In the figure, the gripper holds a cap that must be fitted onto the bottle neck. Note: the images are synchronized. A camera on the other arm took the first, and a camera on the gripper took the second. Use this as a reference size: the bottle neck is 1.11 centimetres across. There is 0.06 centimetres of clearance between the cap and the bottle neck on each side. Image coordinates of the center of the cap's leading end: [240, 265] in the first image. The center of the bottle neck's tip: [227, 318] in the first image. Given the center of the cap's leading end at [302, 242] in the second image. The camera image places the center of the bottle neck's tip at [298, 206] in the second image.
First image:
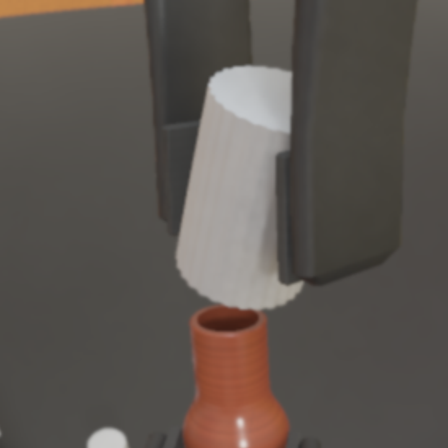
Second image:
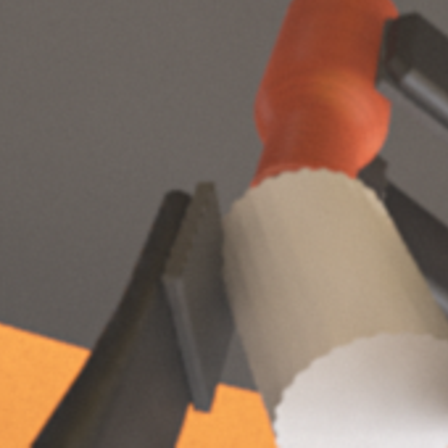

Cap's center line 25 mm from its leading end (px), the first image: [279, 105]
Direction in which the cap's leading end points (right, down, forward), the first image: [-0.28, 0.85, 0.45]
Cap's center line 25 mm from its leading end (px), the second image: [375, 403]
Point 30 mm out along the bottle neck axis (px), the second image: [252, 398]
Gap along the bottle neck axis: 8.3 mm
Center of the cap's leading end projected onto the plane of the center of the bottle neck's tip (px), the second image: [313, 196]
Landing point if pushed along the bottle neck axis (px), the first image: [243, 319]

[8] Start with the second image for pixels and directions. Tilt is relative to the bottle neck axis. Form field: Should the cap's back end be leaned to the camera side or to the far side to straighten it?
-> The back end should be leaned 7° to the far side.

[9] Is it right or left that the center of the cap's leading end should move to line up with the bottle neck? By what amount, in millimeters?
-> Left, 1.3 mm

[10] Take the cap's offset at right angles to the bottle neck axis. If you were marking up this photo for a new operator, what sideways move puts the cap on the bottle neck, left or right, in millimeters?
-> Left, 1.3 mm

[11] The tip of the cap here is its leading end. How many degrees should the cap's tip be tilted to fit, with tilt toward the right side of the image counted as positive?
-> 21°

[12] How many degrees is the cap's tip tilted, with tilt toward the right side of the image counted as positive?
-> -21°

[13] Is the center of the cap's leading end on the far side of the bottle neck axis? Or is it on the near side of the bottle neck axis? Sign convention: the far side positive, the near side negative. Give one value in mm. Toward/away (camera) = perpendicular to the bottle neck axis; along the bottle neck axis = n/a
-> -1.8
